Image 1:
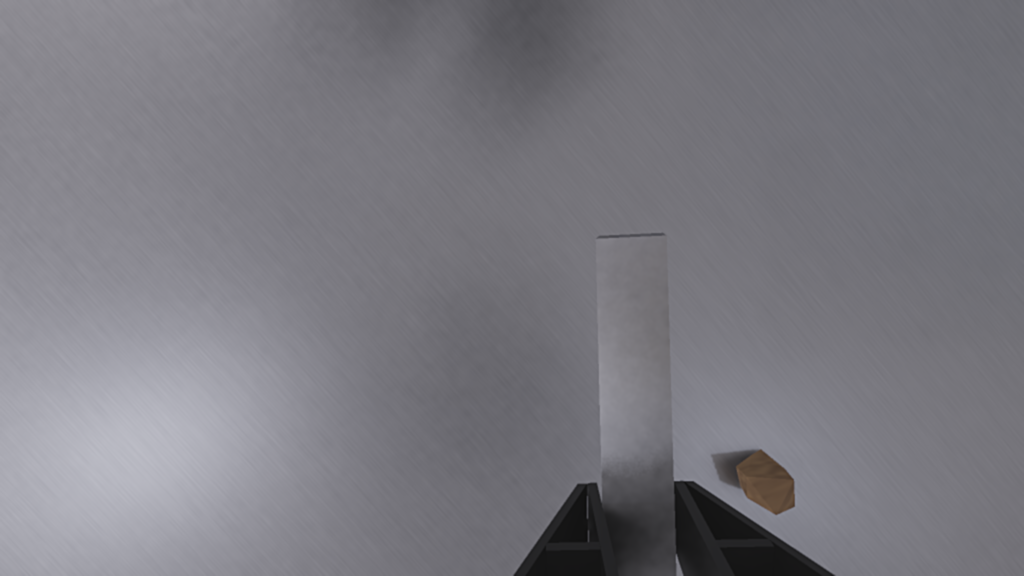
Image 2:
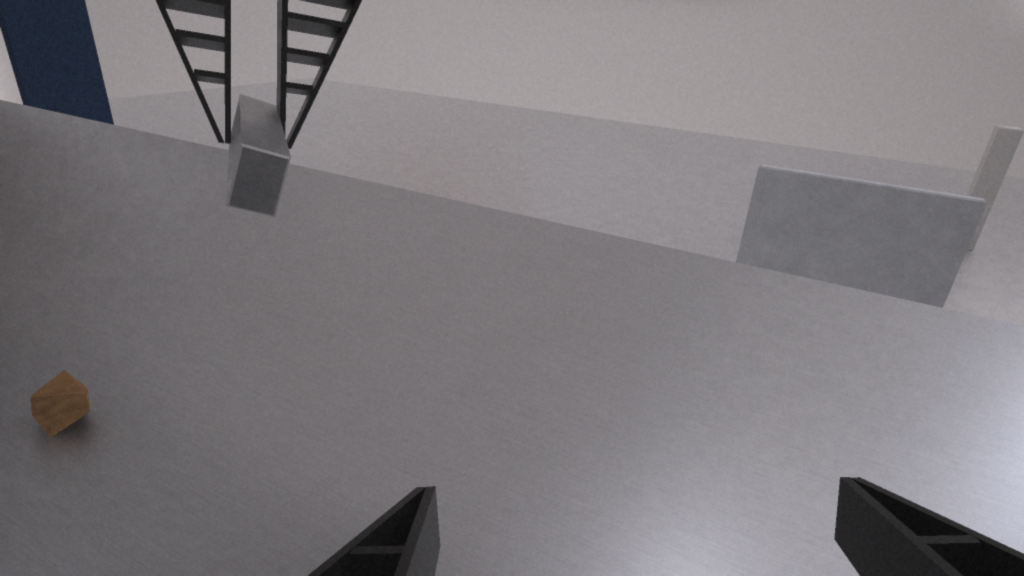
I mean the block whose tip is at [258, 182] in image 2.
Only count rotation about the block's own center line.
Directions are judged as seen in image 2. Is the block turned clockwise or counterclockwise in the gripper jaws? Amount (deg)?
11° clockwise
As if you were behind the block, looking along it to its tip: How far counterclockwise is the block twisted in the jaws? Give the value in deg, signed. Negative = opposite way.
11
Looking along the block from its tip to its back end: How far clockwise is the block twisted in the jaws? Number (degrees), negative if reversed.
11
